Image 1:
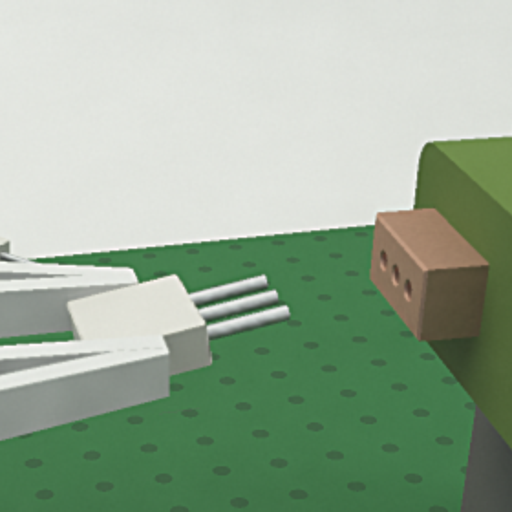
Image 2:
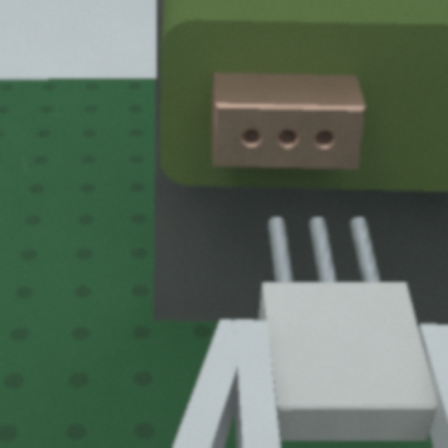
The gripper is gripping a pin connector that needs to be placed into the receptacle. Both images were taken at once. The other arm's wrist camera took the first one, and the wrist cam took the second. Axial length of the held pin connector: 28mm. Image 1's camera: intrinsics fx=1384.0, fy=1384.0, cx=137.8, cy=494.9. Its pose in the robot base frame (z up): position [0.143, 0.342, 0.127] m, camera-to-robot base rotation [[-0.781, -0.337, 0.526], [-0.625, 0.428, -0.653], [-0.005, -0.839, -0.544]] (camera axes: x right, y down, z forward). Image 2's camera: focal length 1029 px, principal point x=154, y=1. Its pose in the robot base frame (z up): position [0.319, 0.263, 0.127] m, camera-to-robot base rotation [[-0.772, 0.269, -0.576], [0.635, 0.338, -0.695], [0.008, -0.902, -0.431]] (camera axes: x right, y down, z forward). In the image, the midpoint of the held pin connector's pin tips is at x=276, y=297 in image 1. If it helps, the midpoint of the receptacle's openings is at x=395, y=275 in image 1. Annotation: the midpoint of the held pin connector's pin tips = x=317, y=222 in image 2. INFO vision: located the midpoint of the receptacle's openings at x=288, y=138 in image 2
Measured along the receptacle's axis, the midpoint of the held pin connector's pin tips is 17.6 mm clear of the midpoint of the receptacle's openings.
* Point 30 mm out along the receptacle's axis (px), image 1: x=184, y=292
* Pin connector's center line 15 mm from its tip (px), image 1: x=170, y=324
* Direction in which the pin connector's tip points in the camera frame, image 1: [0.96, -0.26, 0.09]
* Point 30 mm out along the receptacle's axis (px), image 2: x=311, y=284
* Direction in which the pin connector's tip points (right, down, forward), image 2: [-0.01, -0.57, 0.82]
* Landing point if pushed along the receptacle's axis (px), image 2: x=302, y=144
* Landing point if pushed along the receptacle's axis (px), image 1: x=399, y=286
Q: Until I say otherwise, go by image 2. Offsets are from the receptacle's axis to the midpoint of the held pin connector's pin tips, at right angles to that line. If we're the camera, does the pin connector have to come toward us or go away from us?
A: toward us
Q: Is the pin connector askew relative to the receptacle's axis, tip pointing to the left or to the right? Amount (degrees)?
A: 0.0°
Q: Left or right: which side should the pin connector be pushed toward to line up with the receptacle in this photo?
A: left
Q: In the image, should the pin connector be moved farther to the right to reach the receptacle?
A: No
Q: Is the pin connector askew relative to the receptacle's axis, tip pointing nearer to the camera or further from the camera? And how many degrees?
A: 9.7° nearer
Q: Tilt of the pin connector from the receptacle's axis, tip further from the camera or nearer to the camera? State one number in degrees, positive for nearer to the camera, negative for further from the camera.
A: 9.7
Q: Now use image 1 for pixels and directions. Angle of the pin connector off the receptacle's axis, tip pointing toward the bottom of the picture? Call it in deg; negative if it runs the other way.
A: -9.4
